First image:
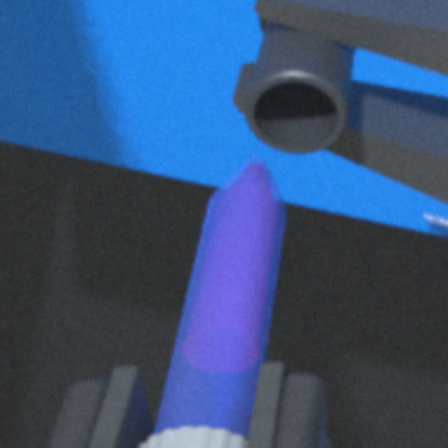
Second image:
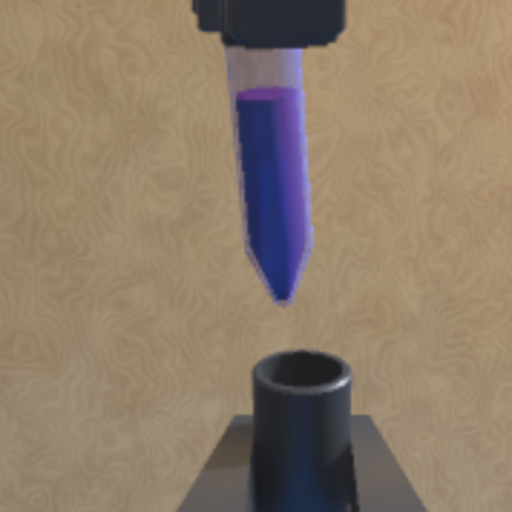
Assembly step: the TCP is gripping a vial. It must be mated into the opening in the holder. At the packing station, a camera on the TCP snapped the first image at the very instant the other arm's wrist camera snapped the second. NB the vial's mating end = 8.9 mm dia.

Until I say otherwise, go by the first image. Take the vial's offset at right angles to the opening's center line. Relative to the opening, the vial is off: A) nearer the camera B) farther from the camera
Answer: B
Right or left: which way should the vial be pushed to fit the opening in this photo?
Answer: It should be pushed to the right.
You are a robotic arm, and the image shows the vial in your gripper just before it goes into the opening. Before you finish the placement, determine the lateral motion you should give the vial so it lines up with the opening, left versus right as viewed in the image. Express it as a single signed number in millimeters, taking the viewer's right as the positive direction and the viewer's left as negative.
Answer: +4 mm
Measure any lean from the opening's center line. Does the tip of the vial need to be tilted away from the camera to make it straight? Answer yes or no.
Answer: yes
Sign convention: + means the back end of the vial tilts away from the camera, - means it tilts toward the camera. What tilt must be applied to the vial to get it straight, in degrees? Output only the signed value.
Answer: -4
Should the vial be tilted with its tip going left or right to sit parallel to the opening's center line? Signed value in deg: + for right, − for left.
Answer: +1
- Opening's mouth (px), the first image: (296, 115)
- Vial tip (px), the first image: (256, 163)
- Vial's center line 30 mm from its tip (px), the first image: (217, 368)
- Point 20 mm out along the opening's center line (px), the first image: (277, 218)
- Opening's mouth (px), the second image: (301, 369)
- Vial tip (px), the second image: (283, 303)
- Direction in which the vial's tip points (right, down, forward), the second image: [0.06, 0.88, 0.46]
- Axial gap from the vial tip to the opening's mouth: 8 mm
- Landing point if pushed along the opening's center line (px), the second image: (283, 357)
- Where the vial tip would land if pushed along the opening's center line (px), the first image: (265, 124)
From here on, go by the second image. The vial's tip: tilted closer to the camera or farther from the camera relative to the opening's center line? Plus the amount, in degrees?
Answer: Farther, 1 deg
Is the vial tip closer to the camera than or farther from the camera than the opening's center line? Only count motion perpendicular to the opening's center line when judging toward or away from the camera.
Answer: Farther
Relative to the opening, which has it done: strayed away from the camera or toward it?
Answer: away
